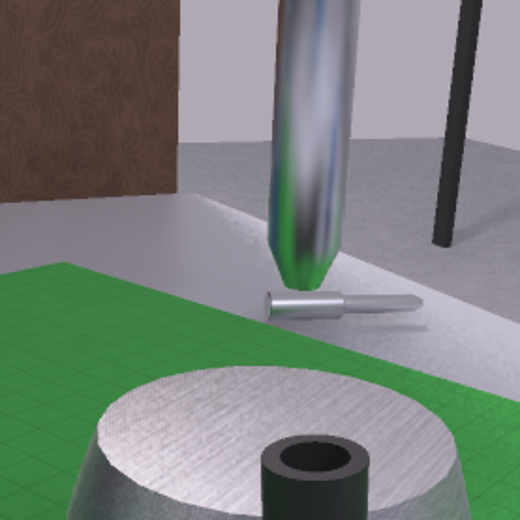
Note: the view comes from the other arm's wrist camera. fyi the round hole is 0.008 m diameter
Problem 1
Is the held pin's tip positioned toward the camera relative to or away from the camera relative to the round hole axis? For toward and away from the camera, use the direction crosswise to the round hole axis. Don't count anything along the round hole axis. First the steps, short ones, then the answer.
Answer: Leading end at (301,285), round hole at (315,456)
Gap along the axis ≈ 20.5 mm
Pushed straight in, it lands at (300,466)
Its miss has a component of 10.1 px toward the camera
Scale that way ≈ 3.89 px/mm
Offset = 10.1 / 3.89 = 2.6 mm
Final answer: toward
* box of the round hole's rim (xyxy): [279, 441, 350, 472]
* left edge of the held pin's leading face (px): (284,284)
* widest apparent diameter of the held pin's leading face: 35 px
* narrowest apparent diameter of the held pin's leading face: 10 px
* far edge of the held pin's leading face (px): (302,281)
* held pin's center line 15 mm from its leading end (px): (311,135)
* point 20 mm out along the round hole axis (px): (317,283)
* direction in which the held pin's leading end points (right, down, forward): [-0.08, 0.92, 0.39]
